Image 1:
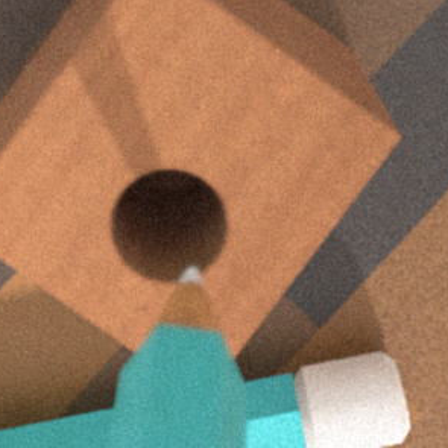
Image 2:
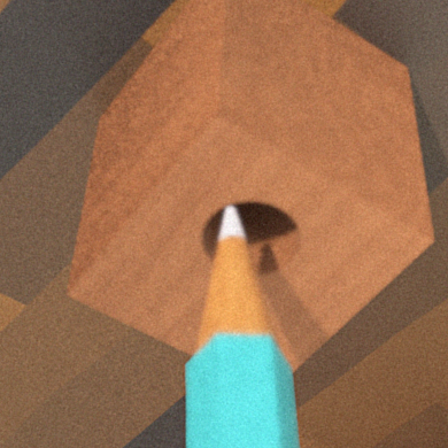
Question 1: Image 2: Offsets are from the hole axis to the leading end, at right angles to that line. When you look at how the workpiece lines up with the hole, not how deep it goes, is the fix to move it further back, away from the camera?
Yes
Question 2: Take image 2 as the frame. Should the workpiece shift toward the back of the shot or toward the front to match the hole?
Toward the back
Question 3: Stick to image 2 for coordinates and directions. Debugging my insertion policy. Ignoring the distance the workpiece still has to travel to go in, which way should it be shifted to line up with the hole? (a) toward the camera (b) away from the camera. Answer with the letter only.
b
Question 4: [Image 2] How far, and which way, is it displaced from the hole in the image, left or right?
2.0 mm left
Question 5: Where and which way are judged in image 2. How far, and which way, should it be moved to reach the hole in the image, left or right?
2.0 mm right
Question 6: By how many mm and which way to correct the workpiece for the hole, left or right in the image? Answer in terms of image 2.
2.0 mm right
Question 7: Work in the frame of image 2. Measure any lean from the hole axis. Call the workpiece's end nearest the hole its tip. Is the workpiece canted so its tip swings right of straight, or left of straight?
Left
